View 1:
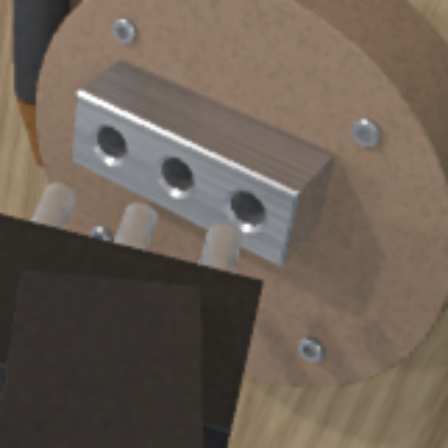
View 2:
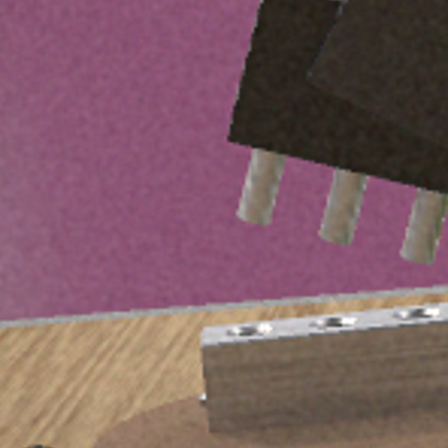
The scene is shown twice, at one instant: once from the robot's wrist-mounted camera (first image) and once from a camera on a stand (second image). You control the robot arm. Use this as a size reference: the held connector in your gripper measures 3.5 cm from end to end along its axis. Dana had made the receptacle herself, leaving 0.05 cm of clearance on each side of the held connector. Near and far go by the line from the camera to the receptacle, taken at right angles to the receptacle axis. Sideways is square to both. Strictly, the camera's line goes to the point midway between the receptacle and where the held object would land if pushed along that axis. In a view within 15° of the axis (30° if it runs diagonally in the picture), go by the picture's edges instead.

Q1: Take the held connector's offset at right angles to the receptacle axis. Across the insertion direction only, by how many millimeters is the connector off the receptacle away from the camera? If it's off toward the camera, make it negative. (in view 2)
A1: +1 mm
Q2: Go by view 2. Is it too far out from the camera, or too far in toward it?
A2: Too far out from the camera, 1 mm.
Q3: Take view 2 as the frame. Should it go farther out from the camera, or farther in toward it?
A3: Farther in toward the camera, 1 mm.
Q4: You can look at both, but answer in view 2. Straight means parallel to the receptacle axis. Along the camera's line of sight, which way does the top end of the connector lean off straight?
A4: Toward the camera
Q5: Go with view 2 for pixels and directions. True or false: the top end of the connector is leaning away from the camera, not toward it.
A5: False
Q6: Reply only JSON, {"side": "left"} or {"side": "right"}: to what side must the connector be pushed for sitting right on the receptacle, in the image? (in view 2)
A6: {"side": "left"}
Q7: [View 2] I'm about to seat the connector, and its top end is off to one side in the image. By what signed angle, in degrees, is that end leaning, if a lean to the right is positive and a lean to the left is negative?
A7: 19.5°
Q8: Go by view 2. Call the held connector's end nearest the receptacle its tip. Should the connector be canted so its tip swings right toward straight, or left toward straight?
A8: Right
